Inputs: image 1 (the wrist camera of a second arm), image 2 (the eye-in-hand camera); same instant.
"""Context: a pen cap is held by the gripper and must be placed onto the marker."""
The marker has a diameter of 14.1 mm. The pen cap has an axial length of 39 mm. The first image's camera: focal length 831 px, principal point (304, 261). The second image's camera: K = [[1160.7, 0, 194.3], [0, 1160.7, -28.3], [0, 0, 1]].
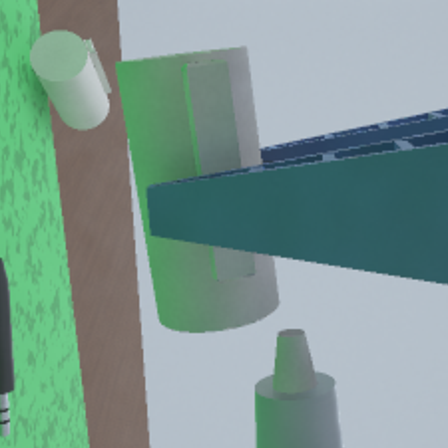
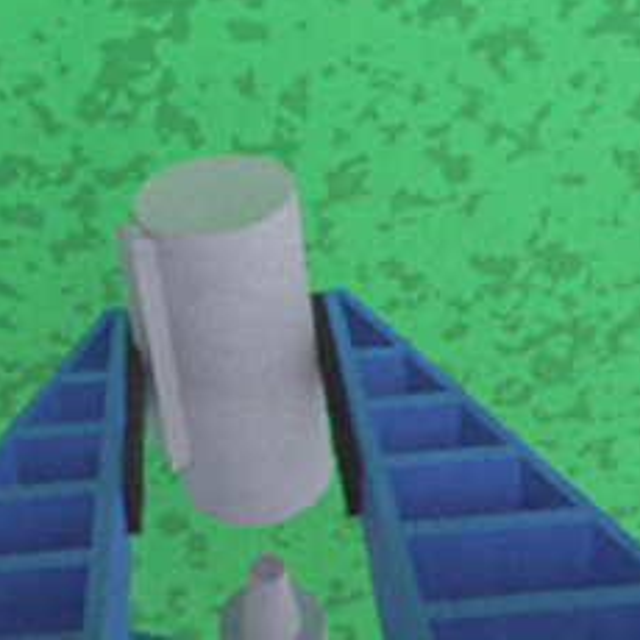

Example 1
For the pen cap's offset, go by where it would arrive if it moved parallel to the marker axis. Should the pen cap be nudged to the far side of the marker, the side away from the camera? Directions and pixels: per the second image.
No
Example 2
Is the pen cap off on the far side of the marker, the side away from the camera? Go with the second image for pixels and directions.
Yes
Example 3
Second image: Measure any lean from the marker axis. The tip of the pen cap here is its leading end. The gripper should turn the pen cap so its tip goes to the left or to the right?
So the tip goes to the left.
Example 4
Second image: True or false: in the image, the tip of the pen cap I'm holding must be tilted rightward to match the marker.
False
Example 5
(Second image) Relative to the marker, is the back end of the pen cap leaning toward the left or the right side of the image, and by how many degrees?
Toward the left side, 3 degrees
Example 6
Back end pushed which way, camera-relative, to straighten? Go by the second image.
Toward the camera.
